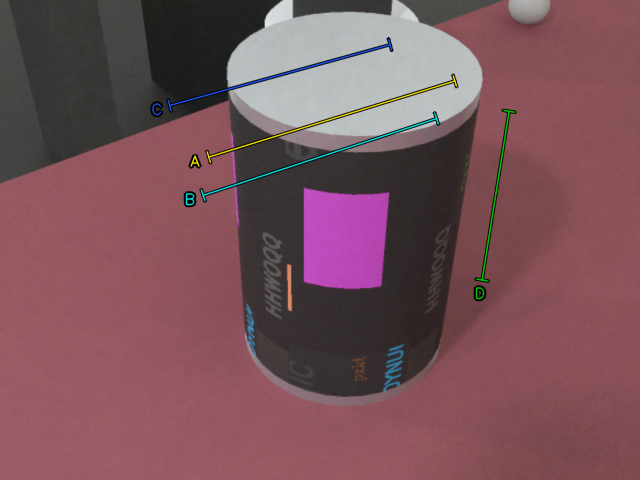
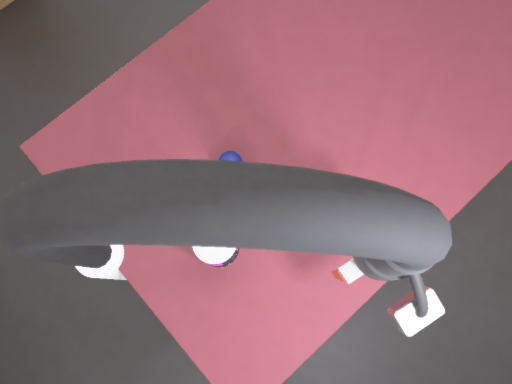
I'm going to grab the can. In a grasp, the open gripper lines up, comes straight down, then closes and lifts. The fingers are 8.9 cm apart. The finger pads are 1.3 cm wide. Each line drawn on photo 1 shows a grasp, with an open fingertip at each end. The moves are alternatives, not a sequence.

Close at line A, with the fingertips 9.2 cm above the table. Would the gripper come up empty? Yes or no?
No

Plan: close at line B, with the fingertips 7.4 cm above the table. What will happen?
It's held firmly, and lifts cleanly.
